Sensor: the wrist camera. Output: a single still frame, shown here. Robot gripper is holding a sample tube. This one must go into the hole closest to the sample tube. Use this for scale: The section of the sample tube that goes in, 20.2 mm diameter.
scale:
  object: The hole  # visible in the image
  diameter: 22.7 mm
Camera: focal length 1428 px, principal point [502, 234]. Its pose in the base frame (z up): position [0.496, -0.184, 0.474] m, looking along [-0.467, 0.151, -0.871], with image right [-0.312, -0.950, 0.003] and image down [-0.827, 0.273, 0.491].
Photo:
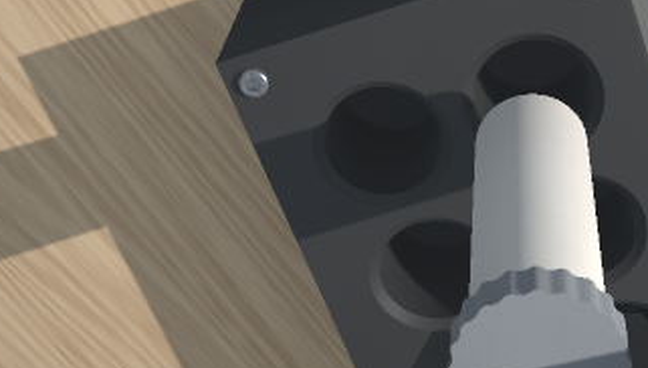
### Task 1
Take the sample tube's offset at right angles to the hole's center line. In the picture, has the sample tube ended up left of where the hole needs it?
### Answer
Yes
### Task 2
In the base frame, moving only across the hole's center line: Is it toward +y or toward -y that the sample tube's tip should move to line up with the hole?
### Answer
-y
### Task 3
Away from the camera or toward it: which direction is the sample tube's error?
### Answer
Away from the camera.
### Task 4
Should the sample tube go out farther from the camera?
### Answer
No
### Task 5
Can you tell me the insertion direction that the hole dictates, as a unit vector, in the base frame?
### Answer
[0.00, 0.00, -1.00]
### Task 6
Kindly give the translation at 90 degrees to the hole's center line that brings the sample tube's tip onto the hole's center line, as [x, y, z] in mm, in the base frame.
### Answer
[3.3, -1.8, 0.0]
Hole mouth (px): [533, 100]
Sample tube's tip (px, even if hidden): [531, 143]
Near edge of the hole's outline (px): [530, 43]
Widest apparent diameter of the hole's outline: 122 px
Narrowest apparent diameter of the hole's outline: 111 px
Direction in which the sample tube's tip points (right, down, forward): [0.00, -0.49, 0.87]
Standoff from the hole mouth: 11 mm
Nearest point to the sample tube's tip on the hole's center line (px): [534, 124]
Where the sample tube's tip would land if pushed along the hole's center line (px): [530, 118]
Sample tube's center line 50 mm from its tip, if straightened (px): [537, 288]
